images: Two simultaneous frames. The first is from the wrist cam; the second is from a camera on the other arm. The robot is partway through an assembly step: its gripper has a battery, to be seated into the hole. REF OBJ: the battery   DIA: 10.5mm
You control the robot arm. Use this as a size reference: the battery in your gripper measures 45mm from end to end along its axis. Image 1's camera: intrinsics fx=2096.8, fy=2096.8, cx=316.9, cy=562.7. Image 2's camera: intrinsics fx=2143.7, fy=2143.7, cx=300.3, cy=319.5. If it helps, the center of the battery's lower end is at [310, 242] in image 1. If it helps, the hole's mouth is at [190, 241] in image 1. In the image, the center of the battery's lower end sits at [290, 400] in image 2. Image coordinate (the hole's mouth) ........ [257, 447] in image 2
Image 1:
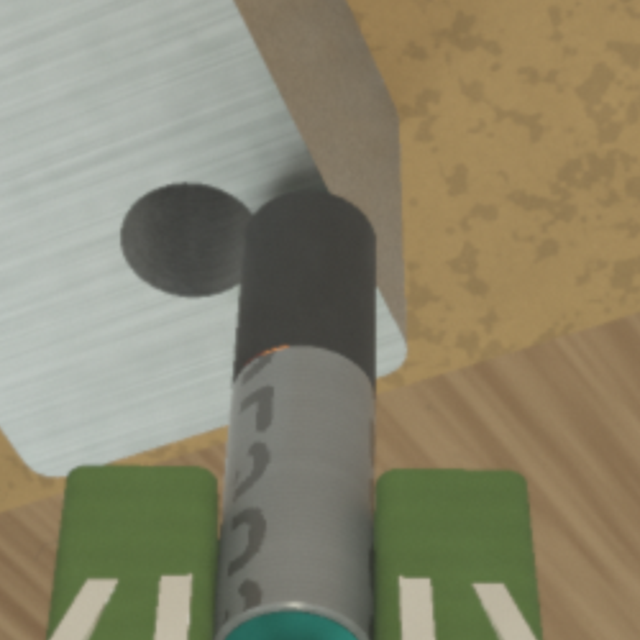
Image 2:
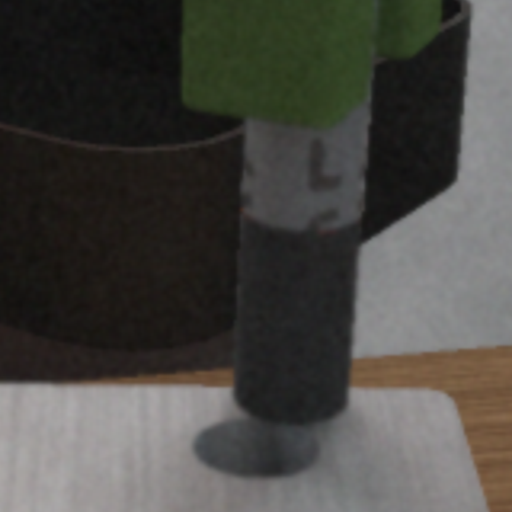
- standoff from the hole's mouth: 0.2 mm
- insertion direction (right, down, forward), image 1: [0.01, -0.71, 0.70]
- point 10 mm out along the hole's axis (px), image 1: [184, 321]

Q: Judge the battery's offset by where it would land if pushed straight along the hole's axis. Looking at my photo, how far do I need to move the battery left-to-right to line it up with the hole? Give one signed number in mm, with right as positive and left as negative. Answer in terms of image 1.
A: -9.3 mm

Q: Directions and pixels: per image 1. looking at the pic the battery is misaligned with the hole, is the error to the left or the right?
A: to the right
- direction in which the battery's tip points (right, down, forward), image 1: [0.02, -0.72, 0.70]
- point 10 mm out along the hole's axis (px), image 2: [261, 343]
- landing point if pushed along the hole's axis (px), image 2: [290, 402]
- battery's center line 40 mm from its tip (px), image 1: [294, 617]

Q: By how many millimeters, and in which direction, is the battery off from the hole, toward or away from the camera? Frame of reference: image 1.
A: 0.8 mm toward the camera

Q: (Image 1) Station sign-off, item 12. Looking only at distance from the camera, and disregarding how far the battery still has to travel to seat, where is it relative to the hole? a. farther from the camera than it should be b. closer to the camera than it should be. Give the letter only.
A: b

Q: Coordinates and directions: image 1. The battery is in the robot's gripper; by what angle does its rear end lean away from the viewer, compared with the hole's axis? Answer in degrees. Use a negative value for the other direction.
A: 1
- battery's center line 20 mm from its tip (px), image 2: [302, 194]

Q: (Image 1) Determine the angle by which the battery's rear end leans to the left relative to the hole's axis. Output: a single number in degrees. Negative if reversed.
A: 1
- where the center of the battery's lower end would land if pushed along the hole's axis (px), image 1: [310, 240]
